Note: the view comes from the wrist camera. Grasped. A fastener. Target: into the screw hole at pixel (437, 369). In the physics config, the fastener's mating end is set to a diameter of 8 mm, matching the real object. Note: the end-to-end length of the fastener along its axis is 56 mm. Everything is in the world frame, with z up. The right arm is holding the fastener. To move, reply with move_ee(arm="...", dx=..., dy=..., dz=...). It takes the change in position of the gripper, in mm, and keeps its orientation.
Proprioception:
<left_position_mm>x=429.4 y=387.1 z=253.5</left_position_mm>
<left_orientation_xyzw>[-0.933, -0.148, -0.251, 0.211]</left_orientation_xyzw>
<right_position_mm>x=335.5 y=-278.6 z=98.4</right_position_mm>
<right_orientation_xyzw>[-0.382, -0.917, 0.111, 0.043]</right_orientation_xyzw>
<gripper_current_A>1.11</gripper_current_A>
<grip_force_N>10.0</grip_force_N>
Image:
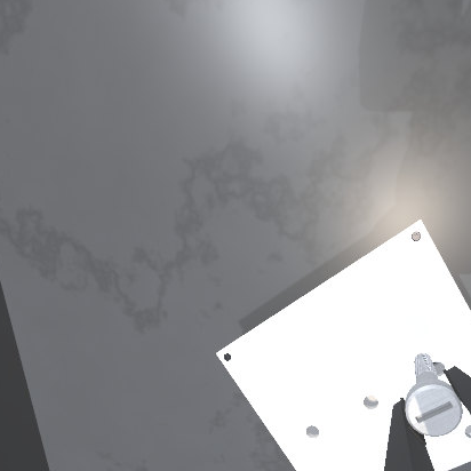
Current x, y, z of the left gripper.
x=429.4 y=387.1 z=253.5

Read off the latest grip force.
10.0 N

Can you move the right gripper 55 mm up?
move_ee(arm="right", dx=0.0, dy=0.0, dz=55.0)
